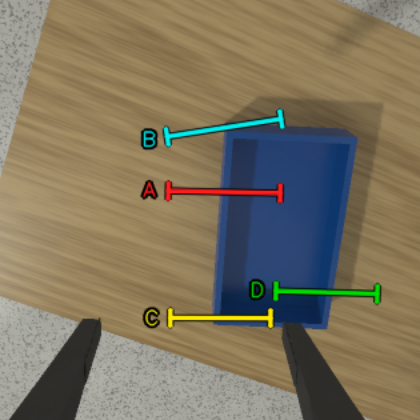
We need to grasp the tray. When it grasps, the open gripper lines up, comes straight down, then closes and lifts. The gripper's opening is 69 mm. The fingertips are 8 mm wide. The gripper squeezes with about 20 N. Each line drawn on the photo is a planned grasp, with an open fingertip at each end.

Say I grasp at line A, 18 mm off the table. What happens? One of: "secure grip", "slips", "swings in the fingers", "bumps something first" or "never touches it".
secure grip
